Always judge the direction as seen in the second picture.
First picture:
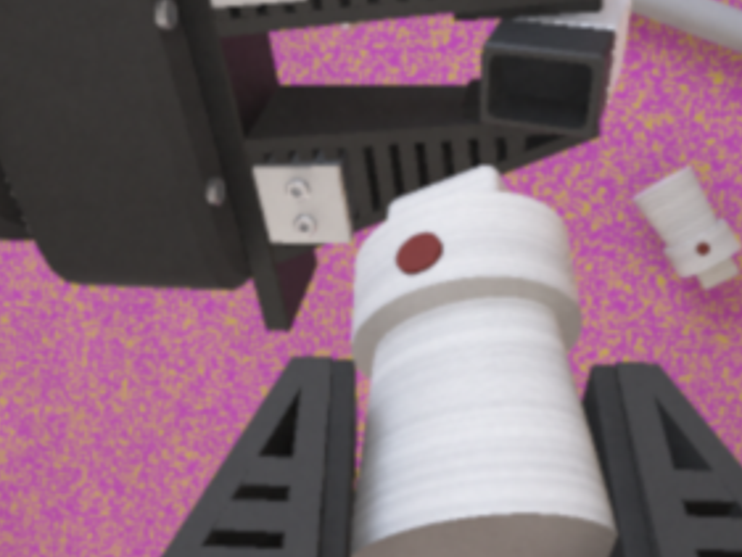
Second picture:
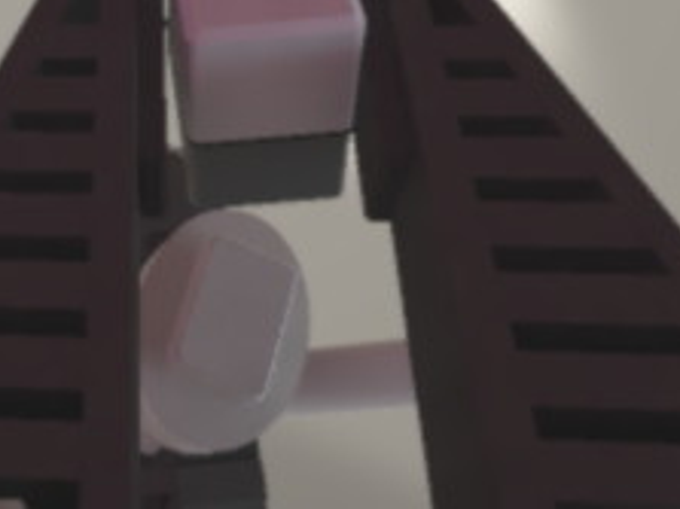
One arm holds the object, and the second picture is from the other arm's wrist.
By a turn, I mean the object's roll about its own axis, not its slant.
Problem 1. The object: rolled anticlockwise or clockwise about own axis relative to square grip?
clockwise
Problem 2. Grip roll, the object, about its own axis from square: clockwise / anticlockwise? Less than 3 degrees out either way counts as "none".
clockwise
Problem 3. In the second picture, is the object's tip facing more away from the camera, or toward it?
toward
